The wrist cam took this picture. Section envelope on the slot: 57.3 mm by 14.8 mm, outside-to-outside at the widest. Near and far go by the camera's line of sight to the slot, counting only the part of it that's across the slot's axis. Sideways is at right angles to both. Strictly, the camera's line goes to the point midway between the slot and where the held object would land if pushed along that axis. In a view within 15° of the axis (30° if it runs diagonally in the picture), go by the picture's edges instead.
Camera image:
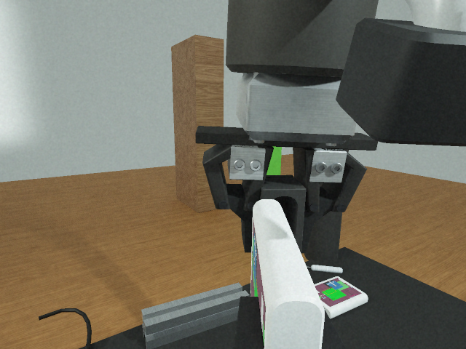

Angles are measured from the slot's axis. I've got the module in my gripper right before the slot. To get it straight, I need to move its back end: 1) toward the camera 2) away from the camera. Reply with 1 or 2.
2
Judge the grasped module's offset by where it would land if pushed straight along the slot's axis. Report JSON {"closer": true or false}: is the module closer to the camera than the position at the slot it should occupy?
{"closer": true}
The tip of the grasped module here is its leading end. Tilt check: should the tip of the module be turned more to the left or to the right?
left
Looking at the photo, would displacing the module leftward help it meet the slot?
No
